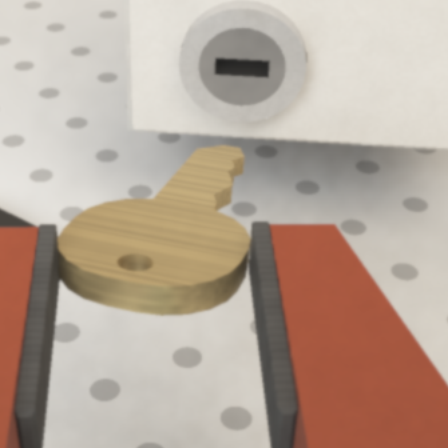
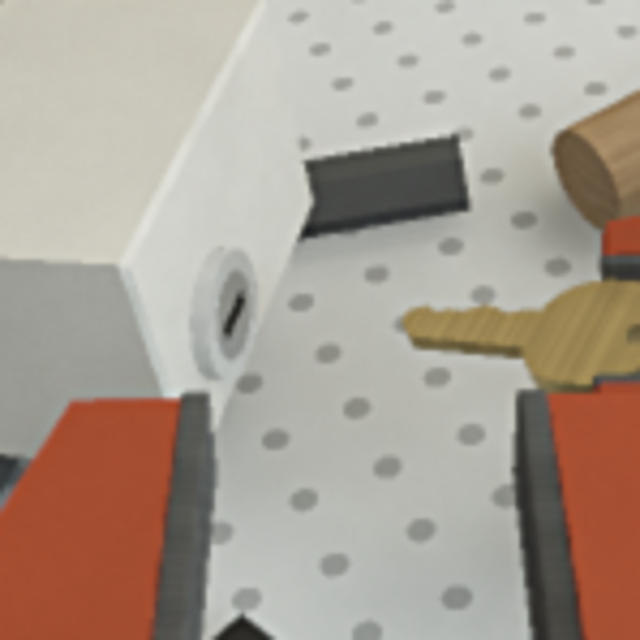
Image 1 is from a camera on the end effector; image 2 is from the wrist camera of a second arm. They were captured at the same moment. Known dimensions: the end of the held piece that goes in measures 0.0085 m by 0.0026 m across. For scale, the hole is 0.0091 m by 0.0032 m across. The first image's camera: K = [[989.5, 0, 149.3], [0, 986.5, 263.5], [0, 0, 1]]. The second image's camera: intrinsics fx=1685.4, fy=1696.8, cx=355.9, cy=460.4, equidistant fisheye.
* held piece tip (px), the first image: (230, 155)
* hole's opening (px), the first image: (241, 67)
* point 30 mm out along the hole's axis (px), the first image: (228, 168)
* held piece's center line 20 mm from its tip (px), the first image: (188, 209)
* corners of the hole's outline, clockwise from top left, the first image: (215, 57), (269, 60), (268, 77), (214, 74)
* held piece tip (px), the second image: (406, 321)
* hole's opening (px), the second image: (233, 315)
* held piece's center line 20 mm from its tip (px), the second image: (520, 332)
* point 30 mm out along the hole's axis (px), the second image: (415, 329)
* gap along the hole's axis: 29 mm
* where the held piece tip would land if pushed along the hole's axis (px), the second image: (232, 307)
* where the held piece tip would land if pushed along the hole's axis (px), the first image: (243, 59)
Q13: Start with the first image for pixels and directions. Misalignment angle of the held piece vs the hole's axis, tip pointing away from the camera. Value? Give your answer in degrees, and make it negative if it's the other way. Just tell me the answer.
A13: 11
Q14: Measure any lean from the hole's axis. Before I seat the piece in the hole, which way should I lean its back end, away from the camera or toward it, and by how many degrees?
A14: Away from the camera, by 11 degrees.
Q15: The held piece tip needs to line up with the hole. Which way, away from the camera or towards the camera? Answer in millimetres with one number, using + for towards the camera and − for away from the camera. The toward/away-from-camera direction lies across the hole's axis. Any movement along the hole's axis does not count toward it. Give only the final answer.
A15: -1
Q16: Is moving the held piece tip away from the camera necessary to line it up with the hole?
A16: yes
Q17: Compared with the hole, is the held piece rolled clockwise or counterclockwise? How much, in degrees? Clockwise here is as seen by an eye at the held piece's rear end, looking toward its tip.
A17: 0°
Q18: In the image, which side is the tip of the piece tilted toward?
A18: Right
